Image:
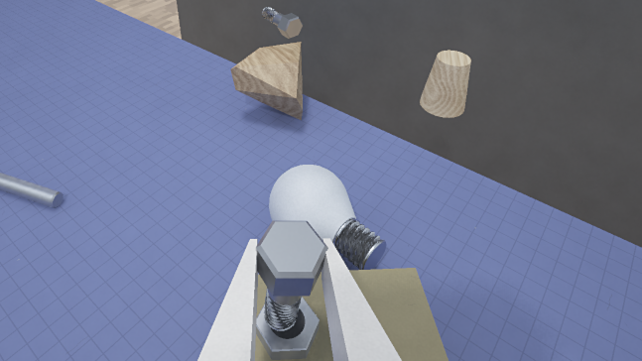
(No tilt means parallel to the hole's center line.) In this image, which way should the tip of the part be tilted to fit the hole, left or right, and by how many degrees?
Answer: Right, 5 degrees
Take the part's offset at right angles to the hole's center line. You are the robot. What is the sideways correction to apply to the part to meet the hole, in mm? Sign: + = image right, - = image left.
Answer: +2 mm
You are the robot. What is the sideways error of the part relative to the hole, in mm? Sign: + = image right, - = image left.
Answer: -2 mm
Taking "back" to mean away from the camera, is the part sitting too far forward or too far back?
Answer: too far back
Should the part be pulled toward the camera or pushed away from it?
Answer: pulled
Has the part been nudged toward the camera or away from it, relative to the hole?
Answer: Away from it
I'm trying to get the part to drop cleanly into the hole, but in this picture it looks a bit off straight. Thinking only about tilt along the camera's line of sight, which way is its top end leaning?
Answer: Toward the camera
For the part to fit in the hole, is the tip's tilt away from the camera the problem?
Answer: Yes
